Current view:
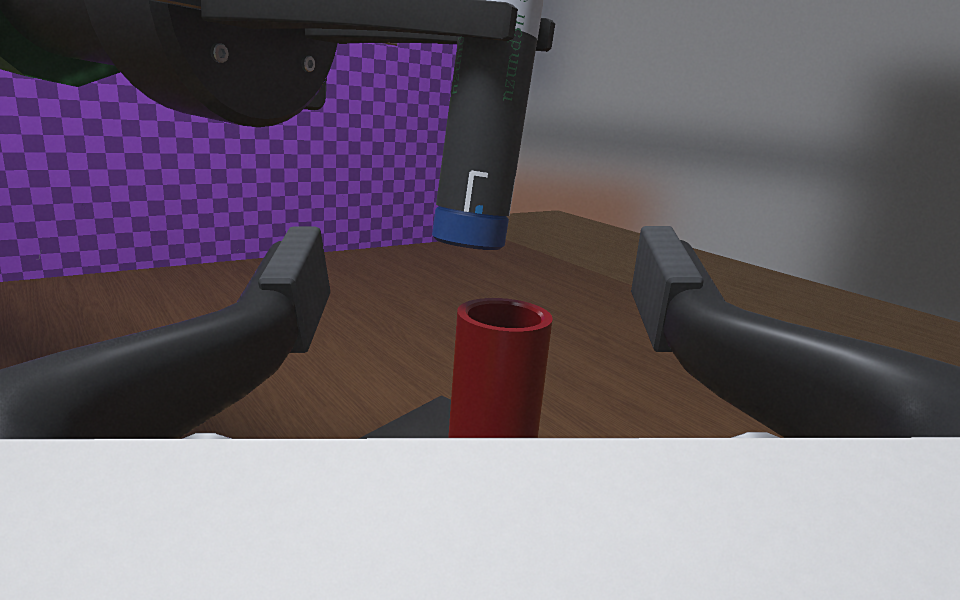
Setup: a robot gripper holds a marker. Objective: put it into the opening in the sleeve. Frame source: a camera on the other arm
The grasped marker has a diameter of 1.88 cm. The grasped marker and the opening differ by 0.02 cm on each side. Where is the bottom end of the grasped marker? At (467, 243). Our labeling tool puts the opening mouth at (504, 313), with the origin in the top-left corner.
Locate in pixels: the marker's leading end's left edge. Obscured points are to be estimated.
(435, 238)

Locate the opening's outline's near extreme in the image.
(505, 326)

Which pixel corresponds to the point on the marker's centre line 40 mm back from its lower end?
(491, 80)

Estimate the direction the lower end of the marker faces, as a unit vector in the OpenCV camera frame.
[-0.15, 0.97, 0.21]

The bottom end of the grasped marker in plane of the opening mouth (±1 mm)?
no

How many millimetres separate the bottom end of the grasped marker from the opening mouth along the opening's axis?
16.9 mm

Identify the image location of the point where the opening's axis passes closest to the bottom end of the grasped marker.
(511, 250)

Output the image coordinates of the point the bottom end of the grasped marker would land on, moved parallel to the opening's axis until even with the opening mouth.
(463, 305)

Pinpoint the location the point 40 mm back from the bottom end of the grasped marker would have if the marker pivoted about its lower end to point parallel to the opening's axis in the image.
(480, 77)

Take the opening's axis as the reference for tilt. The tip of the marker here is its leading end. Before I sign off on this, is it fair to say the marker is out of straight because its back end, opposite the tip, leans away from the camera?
Yes

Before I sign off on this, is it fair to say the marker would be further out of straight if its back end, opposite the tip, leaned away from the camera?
Yes

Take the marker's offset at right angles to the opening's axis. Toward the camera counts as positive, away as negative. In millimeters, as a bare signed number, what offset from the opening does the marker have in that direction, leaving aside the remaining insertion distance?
-3.1

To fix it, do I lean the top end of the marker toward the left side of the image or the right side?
Left side

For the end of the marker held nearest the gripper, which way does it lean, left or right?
right
